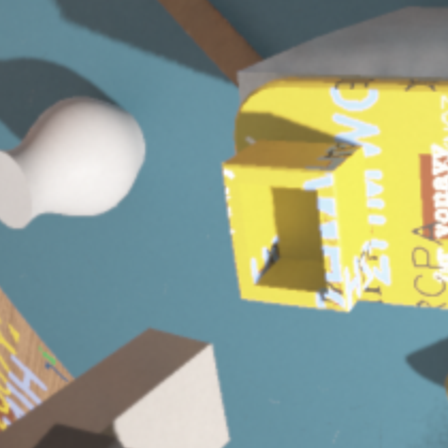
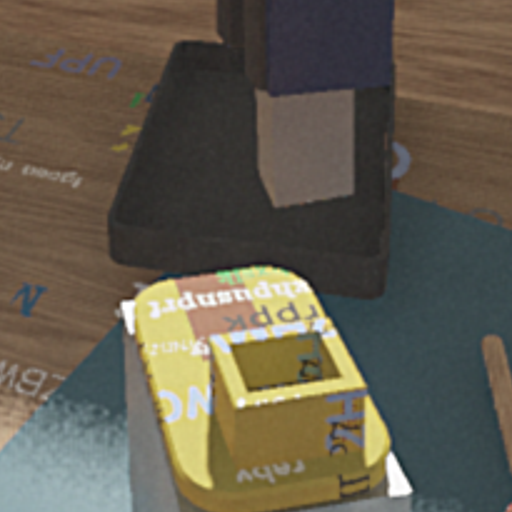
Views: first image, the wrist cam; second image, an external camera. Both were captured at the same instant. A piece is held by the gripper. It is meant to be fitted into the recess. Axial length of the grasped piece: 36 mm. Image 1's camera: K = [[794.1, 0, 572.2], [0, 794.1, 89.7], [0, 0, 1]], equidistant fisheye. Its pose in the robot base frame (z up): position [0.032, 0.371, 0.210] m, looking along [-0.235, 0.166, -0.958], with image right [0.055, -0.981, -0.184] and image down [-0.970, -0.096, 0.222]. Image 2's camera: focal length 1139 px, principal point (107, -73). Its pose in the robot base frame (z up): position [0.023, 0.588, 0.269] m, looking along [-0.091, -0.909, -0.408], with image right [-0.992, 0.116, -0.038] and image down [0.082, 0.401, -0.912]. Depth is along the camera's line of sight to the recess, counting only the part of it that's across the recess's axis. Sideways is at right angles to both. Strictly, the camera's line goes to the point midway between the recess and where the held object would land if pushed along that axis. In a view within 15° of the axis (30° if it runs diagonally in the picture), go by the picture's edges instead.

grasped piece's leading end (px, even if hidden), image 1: (191, 382)
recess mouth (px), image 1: (283, 239)
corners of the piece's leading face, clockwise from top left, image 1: (157, 331), (211, 345), (226, 431), (174, 415)
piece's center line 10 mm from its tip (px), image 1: (144, 421)
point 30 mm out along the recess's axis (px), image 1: (191, 330)
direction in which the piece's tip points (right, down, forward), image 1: [0.18, -0.18, 0.97]
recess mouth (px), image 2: (284, 360)
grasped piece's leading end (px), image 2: (305, 186)
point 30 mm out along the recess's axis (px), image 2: (283, 219)
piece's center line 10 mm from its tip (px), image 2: (304, 139)
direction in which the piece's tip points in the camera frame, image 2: [0.08, 0.91, 0.41]
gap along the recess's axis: 35 mm
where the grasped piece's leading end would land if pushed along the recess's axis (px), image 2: (305, 350)
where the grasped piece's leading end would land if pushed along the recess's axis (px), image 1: (296, 266)
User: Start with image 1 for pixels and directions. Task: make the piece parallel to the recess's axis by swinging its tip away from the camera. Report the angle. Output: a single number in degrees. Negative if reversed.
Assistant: 2
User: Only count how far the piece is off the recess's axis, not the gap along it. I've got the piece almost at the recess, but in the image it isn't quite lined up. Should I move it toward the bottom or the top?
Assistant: top
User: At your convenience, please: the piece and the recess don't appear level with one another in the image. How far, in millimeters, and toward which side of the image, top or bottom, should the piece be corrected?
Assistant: Toward the top, 5 mm
